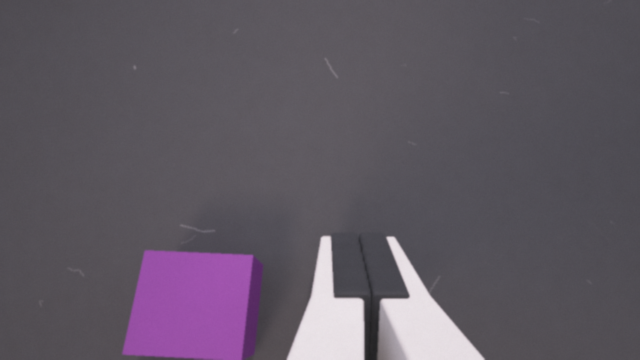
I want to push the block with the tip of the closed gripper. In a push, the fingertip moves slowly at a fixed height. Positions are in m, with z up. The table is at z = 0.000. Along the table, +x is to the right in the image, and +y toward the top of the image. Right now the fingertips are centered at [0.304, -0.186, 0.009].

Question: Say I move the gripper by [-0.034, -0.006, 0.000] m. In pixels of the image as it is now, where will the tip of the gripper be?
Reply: [240, 294]

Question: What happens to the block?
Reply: It slides along with almost no turn.

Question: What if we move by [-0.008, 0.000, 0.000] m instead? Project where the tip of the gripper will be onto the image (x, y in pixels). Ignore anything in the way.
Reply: [331, 273]

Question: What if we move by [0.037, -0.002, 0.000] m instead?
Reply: [481, 281]
